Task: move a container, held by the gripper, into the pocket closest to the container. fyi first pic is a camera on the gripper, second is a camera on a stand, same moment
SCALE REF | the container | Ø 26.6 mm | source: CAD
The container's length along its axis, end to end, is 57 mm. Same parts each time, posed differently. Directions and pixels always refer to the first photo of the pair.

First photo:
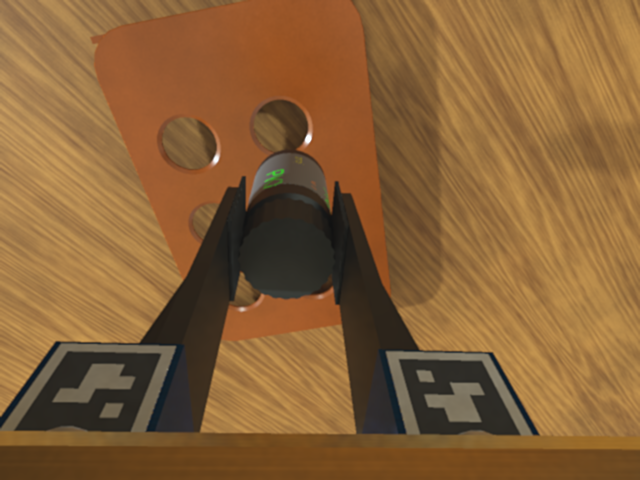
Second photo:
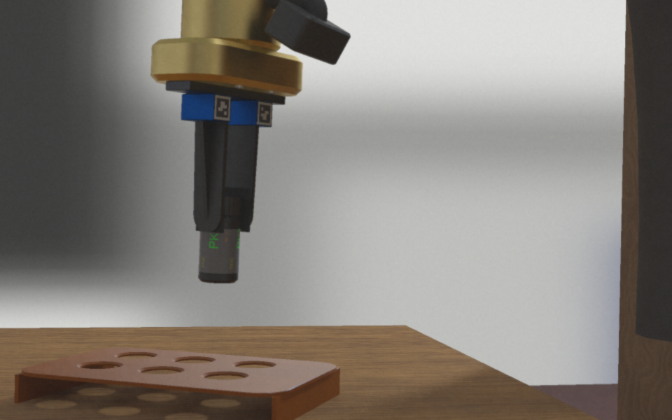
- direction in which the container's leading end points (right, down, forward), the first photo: [-0.05, -0.48, 0.87]

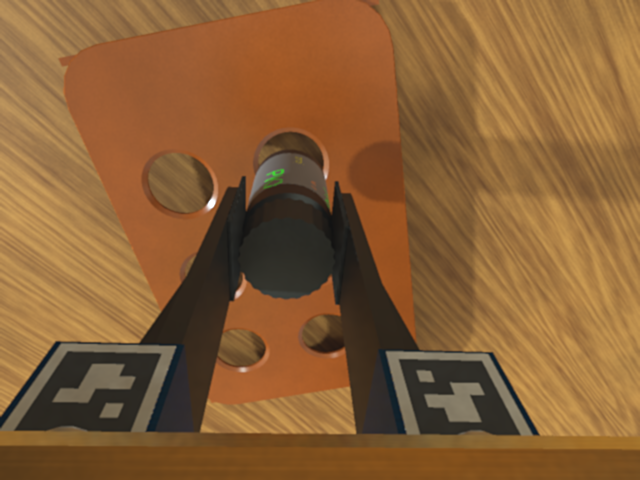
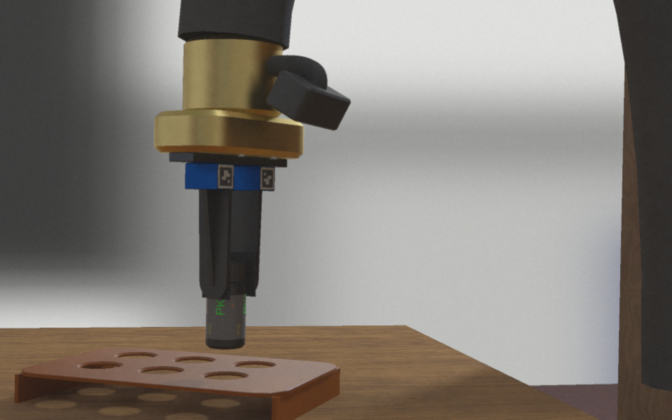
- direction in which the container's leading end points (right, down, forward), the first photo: [-0.05, -0.48, 0.87]
